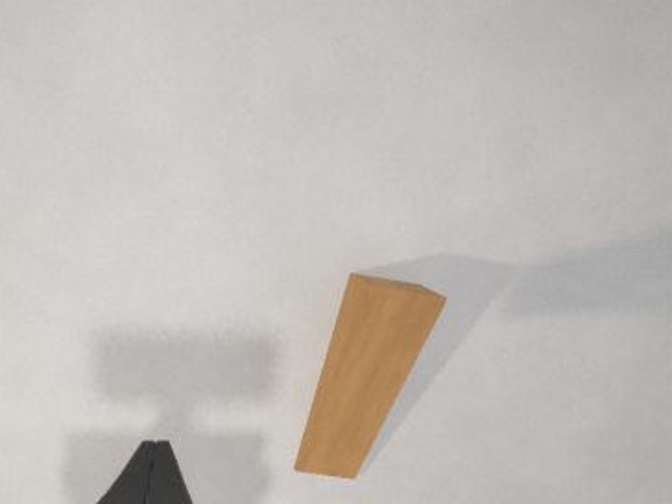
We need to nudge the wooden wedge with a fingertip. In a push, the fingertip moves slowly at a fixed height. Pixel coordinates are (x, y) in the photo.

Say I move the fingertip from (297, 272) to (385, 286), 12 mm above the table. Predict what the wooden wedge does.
It slides, and turns clockwise by about 15° (seen from above).
